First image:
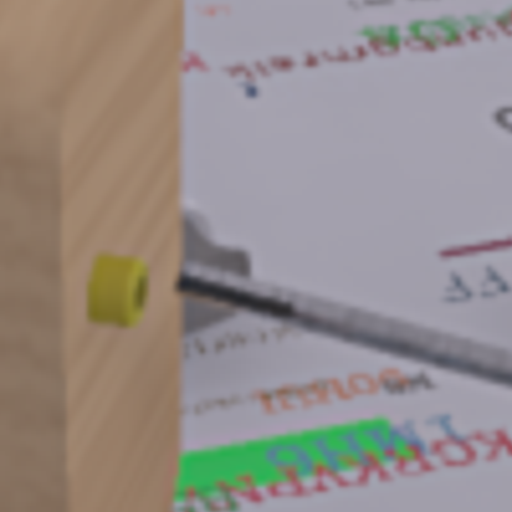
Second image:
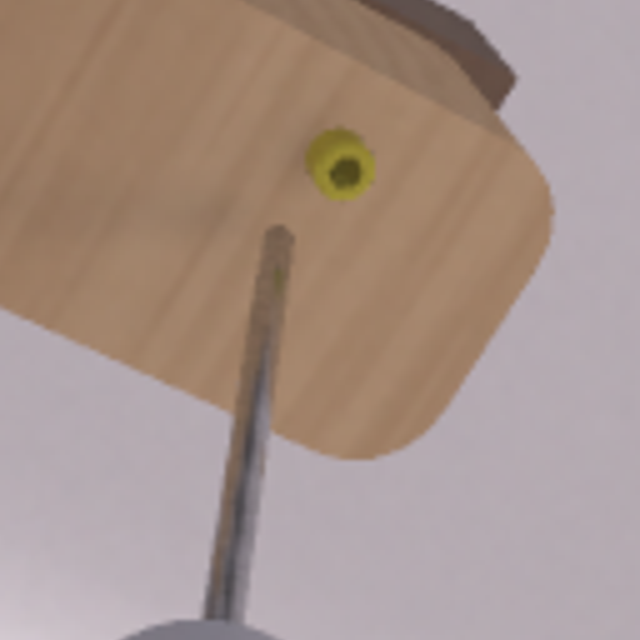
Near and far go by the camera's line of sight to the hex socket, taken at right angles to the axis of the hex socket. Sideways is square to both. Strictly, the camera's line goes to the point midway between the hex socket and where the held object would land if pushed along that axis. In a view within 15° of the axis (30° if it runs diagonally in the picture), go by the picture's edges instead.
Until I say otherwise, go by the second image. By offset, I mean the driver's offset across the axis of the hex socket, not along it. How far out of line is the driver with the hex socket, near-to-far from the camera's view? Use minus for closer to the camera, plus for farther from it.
+1.6 mm
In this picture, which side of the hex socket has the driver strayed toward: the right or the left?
It has strayed toward the left.
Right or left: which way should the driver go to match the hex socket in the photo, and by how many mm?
Right, 8.2 mm
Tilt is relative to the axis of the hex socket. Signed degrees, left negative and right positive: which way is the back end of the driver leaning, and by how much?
-14°
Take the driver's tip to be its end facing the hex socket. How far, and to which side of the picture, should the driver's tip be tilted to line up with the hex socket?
14° to the left
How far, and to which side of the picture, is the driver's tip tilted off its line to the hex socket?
14° to the right
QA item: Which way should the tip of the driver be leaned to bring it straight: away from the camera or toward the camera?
The tip should be leaned 9° toward the camera.
